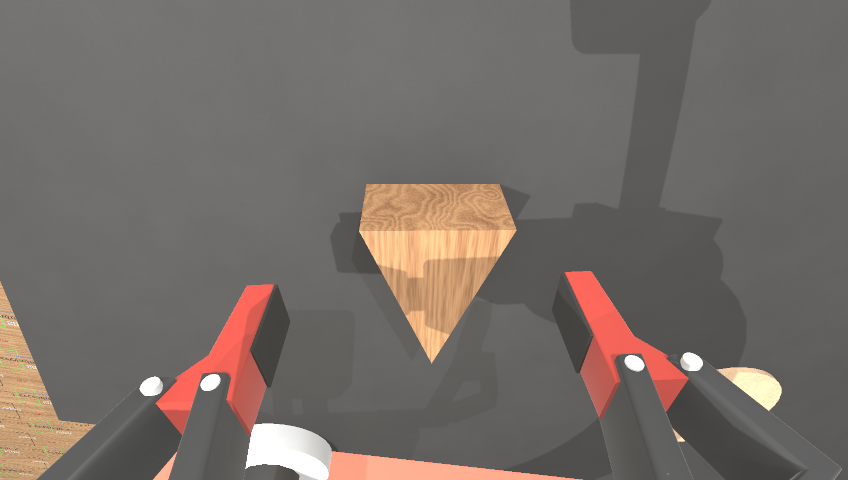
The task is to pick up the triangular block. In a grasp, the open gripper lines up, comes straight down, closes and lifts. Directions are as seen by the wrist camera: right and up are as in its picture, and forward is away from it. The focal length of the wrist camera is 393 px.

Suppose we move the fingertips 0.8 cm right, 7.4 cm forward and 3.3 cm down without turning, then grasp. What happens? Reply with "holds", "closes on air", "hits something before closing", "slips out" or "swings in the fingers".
holds
